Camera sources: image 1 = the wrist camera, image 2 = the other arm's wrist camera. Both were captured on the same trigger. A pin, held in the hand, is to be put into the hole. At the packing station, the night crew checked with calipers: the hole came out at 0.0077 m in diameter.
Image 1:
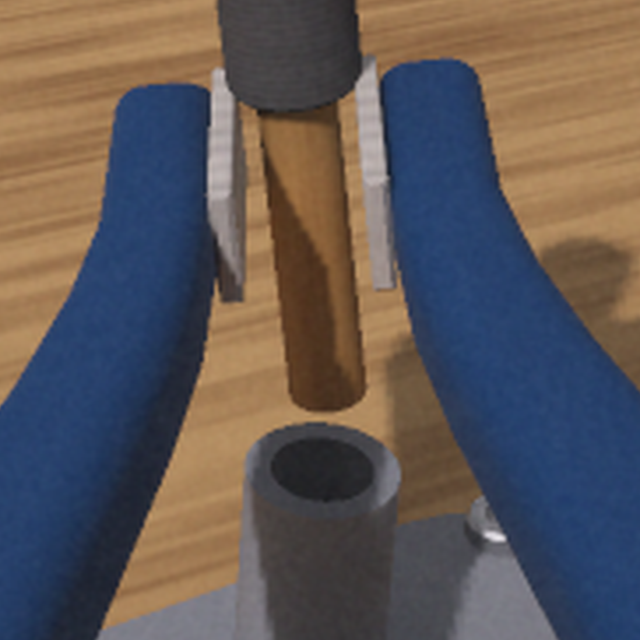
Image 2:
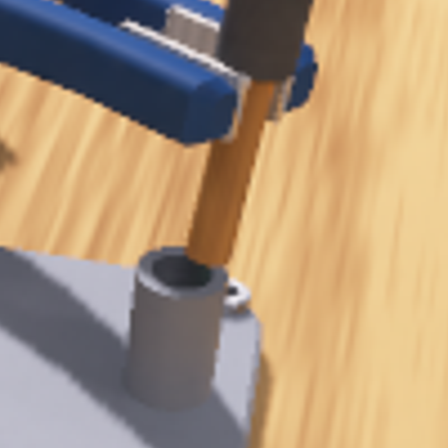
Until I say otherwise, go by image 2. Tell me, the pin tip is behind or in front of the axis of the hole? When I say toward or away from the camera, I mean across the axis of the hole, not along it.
In front

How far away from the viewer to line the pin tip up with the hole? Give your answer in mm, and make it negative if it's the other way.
2.1

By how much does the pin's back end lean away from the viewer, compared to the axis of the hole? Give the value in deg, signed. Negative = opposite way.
7.1

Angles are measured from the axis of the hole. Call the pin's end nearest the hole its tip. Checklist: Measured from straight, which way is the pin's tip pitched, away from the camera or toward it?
The tip is pitched 7.1° toward the camera.

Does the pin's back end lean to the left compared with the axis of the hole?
No

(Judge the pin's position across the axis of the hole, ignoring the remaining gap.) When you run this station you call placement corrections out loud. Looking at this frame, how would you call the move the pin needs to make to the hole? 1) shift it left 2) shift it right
1

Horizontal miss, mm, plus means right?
2.8 mm

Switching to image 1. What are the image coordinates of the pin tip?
(328, 390)

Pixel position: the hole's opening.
(322, 469)

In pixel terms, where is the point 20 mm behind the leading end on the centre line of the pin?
(302, 151)

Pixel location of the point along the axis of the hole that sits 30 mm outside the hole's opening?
(349, 104)

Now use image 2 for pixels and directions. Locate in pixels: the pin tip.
(207, 254)

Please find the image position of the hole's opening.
(182, 271)

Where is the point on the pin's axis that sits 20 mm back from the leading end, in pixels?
(243, 108)

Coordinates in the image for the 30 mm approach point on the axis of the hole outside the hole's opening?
(209, 62)

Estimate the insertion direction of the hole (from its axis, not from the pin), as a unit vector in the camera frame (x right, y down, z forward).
[-0.01, 0.84, 0.54]

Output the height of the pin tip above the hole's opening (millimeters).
4.4 mm

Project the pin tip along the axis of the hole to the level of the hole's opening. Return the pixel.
(203, 284)

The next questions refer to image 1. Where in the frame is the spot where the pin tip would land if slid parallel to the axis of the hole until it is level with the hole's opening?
(324, 440)
